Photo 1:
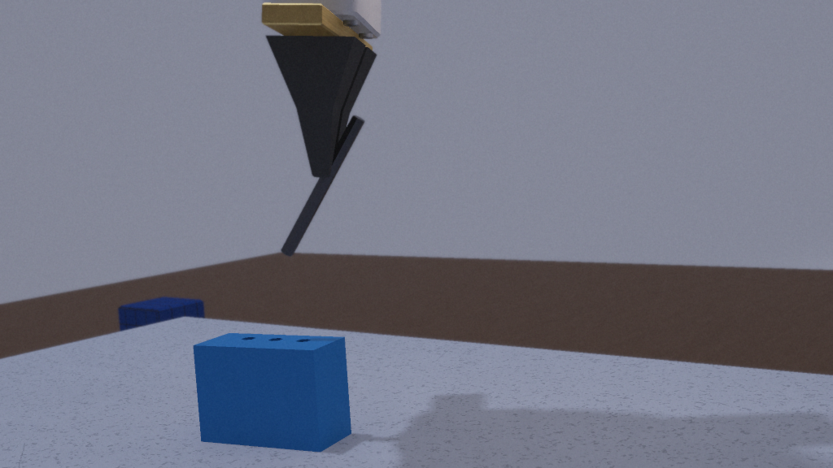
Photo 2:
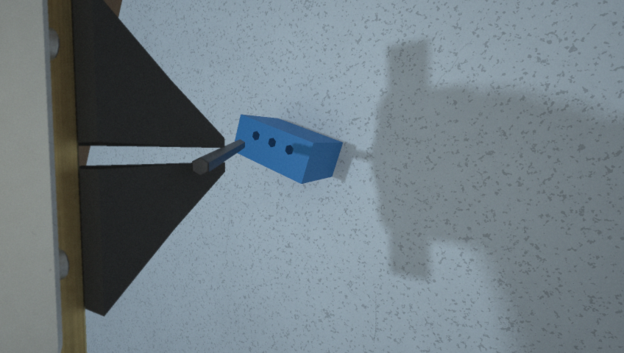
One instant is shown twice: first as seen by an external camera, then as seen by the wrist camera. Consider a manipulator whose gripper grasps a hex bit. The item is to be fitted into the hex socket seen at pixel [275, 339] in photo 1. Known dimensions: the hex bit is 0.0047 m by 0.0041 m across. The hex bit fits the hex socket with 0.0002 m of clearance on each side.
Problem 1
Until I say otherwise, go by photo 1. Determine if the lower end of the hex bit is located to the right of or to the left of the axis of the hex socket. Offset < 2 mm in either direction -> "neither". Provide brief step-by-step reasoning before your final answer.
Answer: Leading end at (286, 253), hex socket at (275, 339)
Gap along the axis ≈ 29.8 mm
Pushed straight in, it lands at (292, 339)
Its miss has a component of 17.3 px right
Scale that way ≈ 2.93 px/mm
Offset = 17.3 / 2.93 = 5.9 mm
Answer: right
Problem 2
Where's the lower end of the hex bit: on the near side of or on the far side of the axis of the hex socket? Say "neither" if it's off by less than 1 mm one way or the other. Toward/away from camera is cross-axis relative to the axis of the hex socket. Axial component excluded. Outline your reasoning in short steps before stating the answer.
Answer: Photo 1: leading end at (286, 253), hex socket at (275, 339)
Photo 2: leading end at (240, 144), hex socket at (272, 142)
Let g be the gap along the axis, d the offset away from photo 1's camera, and s the offset to the right in photo 1
s ≈ 5.9 mm
In photo 1 it looks 28.8 mm out along the axis: 0.98 g + 0.19 d = 28.8
In photo 2 it looks 0.7 mm across the axis (down is positive): -0.97 d - 0.24 s = 0.7
Solving: g = 29.8 mm, d = -2.2 mm
Answer: near side
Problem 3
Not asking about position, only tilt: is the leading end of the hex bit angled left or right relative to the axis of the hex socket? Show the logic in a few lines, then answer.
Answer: Leading end at (286, 253)
50 mm back along its center line: (354, 126)
If it were straight, that would be at (275, 106)
The difference has a component of 76.3 px right
At about 3.01 px/mm, that's 76.3 / 3.01 = 25.3 mm
Its tail end leans asin(25.3 / 50) = 30° that way, so its leading end points left
Answer: left
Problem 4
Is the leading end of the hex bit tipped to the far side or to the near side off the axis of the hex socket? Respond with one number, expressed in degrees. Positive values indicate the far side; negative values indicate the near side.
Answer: 15
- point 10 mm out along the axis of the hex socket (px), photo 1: (273, 310)
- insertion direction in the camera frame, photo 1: [0.06, 0.99, 0.10]
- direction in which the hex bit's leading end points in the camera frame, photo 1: [-0.48, 0.85, 0.23]
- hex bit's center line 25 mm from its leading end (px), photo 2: (226, 152)
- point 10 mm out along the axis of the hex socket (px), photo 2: (259, 142)
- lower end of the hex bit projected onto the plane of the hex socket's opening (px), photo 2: (282, 143)
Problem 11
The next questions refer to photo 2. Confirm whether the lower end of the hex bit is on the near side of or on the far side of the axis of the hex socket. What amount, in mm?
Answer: 6.2 mm to the near side
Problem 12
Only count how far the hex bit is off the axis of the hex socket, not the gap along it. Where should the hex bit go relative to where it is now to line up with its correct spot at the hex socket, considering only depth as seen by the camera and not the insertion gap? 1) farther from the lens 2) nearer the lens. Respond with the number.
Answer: 1
